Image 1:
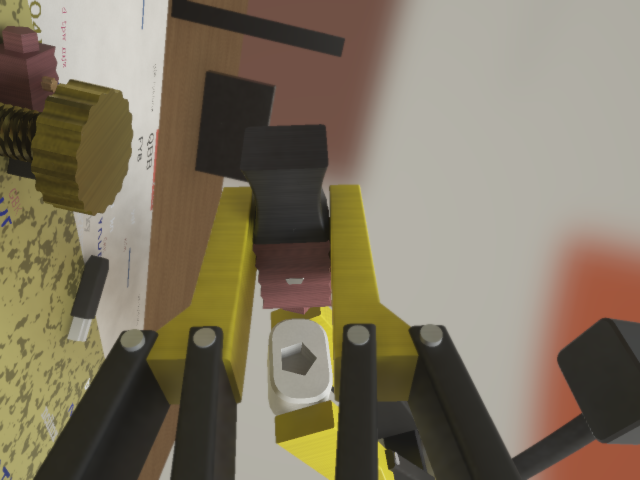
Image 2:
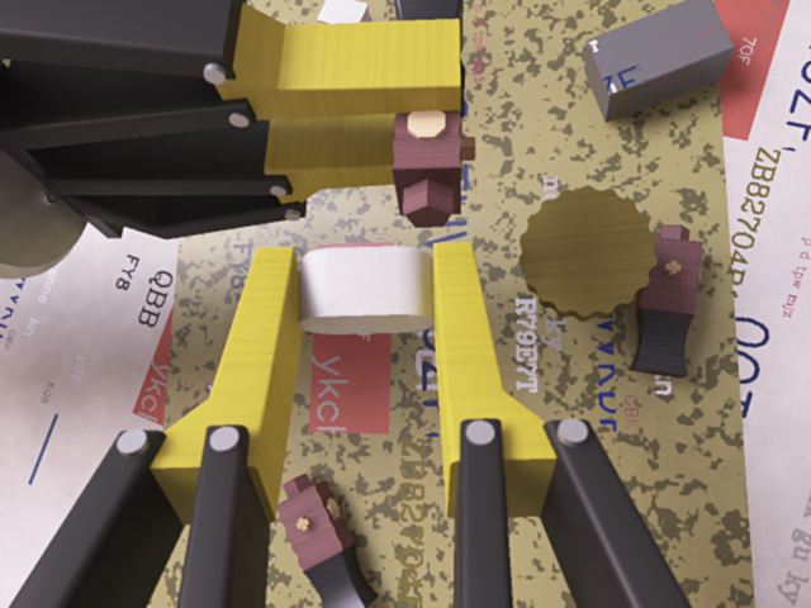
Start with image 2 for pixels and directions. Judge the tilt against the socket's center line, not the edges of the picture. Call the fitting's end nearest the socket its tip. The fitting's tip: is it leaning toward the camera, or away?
toward
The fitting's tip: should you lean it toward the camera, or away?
away
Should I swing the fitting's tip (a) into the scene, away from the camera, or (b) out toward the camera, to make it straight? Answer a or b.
a
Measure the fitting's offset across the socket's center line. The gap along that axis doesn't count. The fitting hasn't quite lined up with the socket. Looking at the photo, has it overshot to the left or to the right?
It has overshot to the right.
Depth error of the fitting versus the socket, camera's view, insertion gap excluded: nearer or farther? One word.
nearer
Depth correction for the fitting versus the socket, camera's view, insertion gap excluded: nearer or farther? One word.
farther
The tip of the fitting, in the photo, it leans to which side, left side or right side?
left
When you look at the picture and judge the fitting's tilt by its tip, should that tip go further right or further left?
The tip should go further right.
